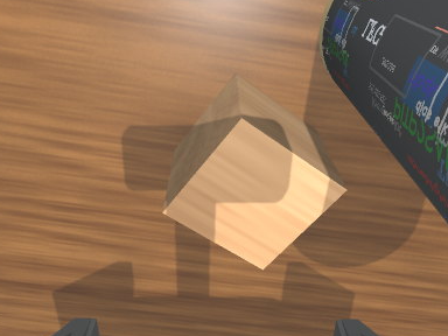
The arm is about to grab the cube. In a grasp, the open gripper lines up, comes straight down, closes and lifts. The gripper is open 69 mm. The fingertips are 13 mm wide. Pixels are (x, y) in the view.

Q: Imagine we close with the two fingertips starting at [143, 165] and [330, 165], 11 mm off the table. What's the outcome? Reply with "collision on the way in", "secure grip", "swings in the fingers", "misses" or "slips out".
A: secure grip
